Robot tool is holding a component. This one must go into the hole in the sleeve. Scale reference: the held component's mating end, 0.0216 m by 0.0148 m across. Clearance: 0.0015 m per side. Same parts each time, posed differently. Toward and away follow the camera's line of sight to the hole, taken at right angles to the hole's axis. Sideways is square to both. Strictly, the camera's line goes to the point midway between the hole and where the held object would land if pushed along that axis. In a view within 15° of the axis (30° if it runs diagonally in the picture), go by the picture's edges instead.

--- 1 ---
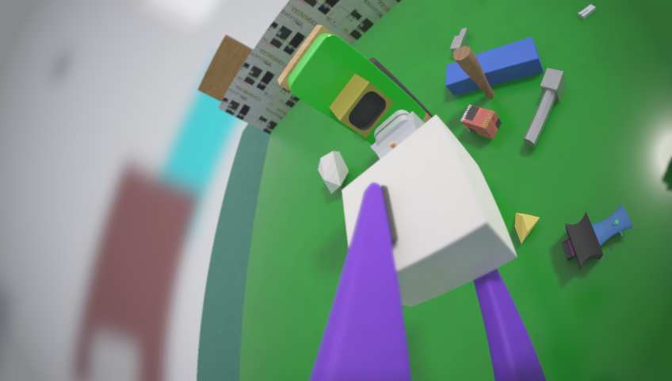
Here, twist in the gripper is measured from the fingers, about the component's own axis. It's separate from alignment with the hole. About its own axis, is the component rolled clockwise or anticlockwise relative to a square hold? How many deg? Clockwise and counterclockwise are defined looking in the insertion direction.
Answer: Clockwise, 16°
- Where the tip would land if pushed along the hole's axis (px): [371, 107]

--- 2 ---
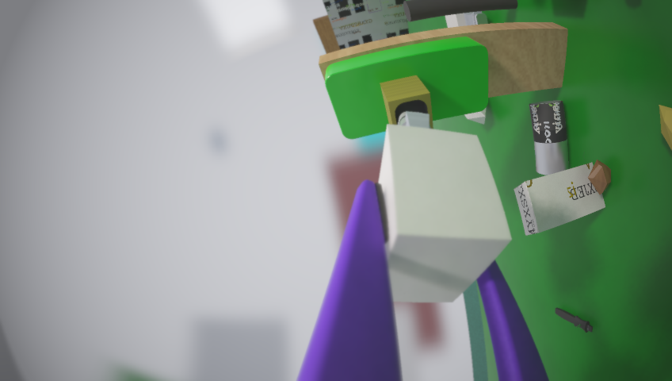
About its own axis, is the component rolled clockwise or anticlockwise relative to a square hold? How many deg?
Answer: Anticlockwise, 26°
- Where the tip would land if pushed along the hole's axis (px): [407, 122]

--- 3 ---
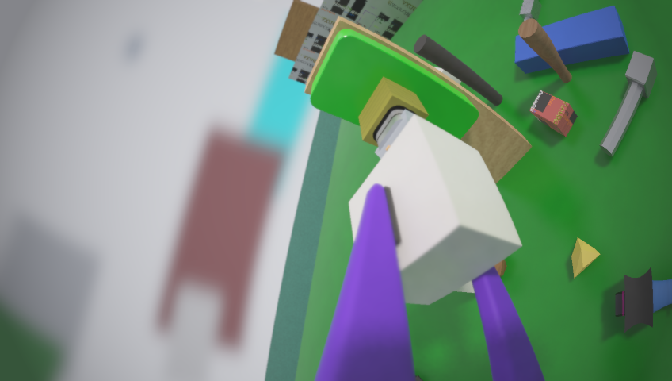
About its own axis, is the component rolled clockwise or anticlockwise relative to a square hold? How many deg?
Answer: 0°
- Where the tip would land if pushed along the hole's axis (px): [395, 127]

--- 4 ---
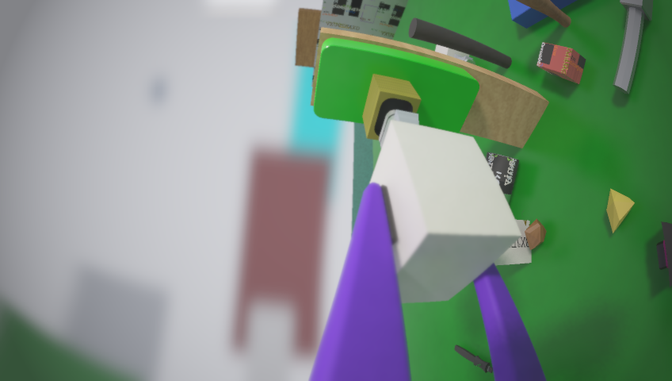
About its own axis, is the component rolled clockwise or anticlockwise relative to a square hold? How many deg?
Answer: Anticlockwise, 16°
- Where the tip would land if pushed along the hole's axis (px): [392, 120]

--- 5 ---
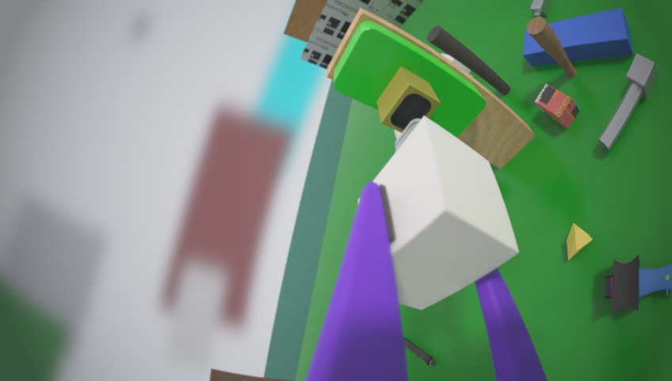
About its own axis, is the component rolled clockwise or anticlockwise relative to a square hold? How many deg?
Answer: 0°
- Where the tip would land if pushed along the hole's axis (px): [407, 117]

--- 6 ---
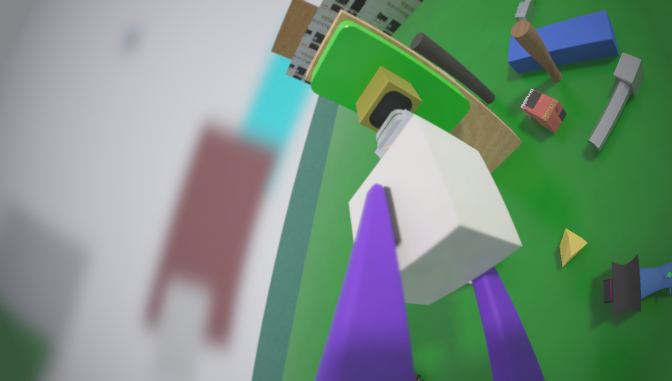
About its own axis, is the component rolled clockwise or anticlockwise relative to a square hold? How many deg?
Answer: 0°
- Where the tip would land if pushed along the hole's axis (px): [391, 116]

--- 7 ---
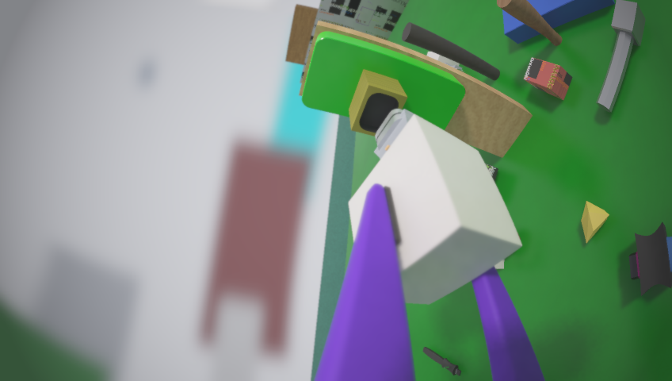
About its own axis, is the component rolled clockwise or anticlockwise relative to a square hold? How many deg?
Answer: 0°
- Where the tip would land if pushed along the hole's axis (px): [389, 113]

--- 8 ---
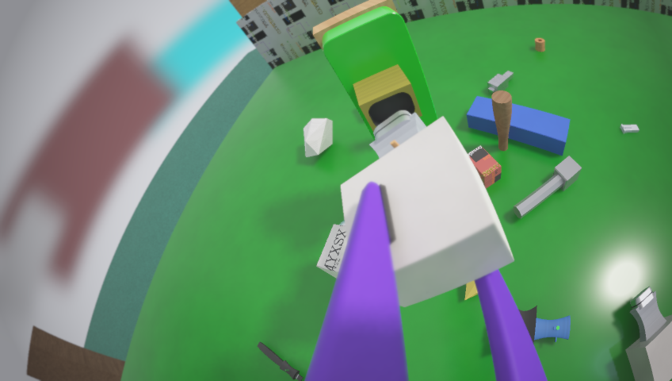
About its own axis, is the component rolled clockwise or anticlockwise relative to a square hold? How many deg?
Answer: Clockwise, 21°
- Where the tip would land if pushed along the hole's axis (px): [389, 114]
